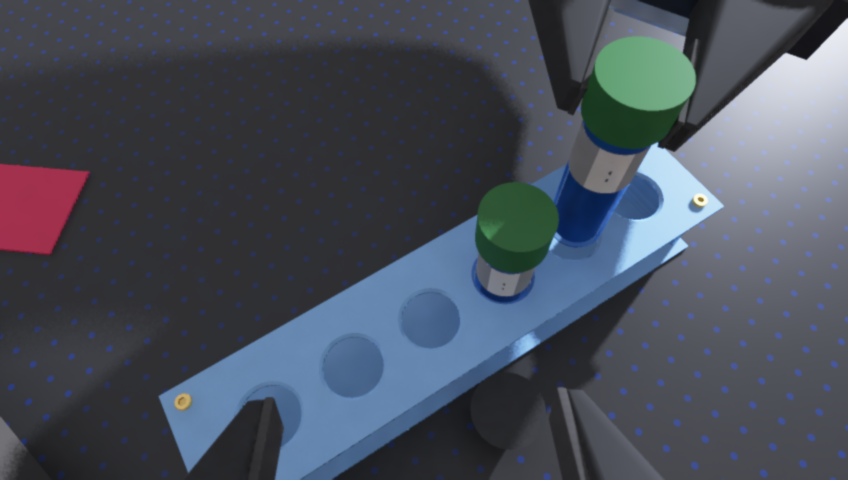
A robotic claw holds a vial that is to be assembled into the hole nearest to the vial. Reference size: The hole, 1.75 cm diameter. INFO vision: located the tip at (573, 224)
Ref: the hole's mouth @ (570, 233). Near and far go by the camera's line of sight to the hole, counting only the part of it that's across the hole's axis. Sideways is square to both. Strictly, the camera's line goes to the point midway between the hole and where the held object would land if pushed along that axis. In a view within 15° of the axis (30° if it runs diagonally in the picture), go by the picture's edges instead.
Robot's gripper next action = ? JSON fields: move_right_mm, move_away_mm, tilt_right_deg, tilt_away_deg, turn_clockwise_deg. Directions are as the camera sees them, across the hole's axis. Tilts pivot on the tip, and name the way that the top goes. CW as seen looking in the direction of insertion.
{"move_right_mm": 0.2, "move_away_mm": -0.1, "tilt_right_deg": 0, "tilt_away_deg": 0, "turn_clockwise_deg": 0}
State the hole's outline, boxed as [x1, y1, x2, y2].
[542, 209, 598, 258]
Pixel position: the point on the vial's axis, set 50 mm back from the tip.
(623, 118)
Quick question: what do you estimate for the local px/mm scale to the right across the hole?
3.3
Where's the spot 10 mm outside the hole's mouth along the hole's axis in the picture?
(577, 218)
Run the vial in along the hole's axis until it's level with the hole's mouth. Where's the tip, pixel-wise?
(570, 233)
